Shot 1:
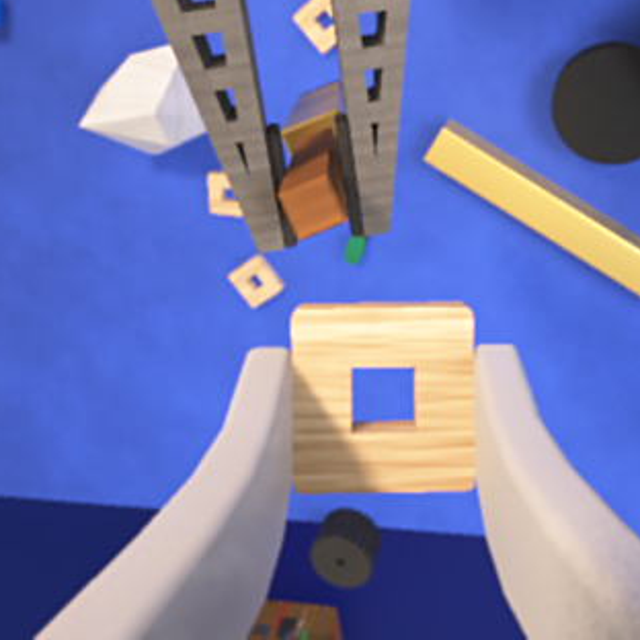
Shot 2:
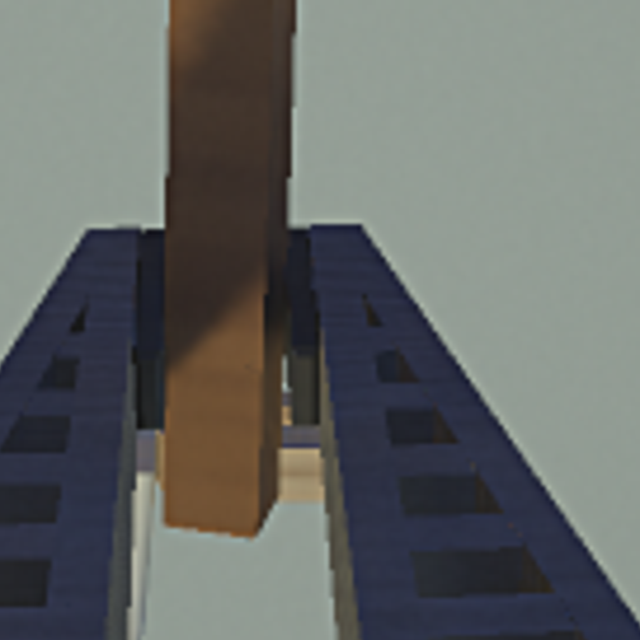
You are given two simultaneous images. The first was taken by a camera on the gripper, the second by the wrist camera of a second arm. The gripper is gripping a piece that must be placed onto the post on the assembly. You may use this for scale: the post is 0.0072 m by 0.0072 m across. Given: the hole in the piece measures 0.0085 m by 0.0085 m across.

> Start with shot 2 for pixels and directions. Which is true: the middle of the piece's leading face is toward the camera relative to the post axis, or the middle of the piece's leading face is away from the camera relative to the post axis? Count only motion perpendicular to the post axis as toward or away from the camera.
away
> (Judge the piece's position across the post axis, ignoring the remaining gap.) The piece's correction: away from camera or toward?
Toward the camera.
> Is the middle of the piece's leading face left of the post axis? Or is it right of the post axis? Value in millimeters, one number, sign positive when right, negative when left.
5
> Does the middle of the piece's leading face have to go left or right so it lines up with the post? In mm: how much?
left, 5 mm
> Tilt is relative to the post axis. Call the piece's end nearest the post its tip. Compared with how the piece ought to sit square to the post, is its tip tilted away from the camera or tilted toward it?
Away from the camera
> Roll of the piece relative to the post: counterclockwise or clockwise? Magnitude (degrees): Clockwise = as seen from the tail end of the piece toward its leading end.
clockwise, 22°
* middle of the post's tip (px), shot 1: (312, 209)
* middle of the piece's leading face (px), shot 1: (383, 389)
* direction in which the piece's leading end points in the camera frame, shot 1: [-0.02, 0.04, 1.00]
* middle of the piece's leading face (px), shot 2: (287, 415)
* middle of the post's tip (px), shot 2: (221, 515)
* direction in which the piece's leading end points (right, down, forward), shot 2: [0.05, -1.00, -0.05]
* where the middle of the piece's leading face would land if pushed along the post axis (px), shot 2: (288, 383)
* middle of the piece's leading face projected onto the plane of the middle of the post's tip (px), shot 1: (381, 379)
